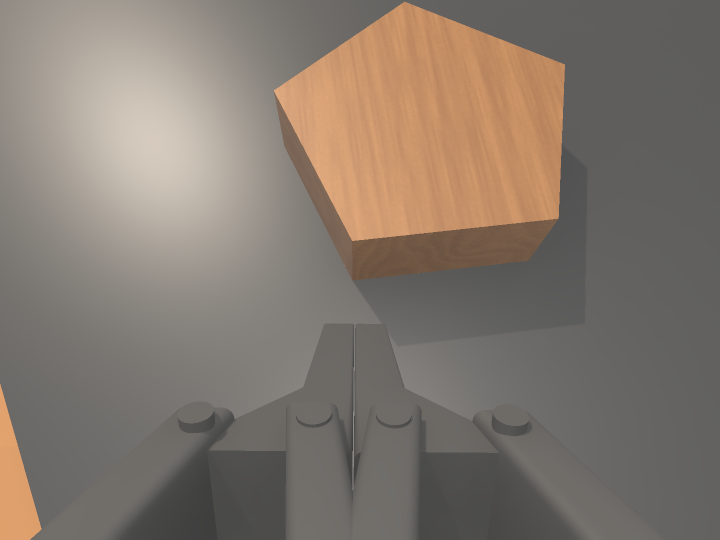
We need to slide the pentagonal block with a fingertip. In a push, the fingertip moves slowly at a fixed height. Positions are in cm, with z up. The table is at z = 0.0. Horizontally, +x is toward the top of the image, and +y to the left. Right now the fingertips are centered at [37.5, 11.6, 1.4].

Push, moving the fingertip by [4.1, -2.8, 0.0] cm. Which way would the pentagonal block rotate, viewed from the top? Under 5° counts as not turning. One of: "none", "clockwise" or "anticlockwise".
anticlockwise
